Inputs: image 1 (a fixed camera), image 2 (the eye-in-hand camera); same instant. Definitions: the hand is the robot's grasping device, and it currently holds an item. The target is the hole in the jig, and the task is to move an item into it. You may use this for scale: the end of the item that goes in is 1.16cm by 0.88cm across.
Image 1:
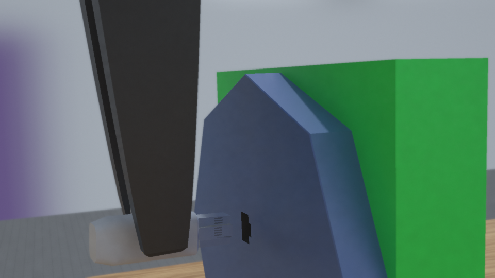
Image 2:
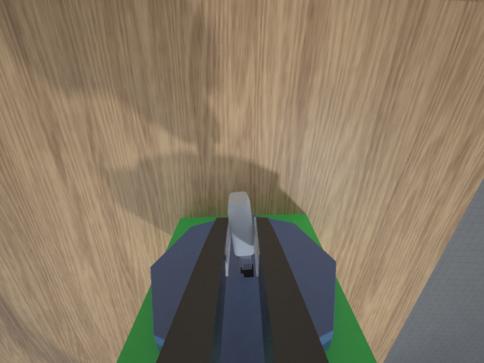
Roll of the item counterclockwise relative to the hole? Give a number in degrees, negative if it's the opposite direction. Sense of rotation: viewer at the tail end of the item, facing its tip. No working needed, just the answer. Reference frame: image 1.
0
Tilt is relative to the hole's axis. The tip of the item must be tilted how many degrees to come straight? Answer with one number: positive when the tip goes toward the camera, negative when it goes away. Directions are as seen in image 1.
+4°
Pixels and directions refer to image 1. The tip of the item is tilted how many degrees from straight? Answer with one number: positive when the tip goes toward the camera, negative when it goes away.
-4°
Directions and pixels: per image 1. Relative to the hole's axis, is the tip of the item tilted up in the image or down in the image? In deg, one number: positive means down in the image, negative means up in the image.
2
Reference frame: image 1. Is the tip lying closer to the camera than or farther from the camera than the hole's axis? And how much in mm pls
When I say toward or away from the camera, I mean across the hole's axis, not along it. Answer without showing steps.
closer, 1.5 mm
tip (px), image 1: (227, 227)
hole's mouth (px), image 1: (245, 227)
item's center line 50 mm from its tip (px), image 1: (101, 241)
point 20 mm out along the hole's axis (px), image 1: (198, 234)
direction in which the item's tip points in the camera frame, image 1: [0.88, -0.03, 0.48]
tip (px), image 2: (246, 262)
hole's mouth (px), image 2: (248, 270)
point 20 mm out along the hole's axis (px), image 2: (247, 248)
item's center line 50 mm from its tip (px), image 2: (238, 202)
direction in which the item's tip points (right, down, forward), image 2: [0.11, 0.88, 0.47]
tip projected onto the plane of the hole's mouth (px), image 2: (247, 271)
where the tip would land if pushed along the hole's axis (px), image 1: (246, 225)
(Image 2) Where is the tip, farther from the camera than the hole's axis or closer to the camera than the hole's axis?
closer
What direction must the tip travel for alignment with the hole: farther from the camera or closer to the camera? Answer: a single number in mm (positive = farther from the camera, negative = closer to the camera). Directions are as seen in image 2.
1.3
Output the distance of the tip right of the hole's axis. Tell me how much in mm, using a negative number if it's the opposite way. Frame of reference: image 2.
-1.2
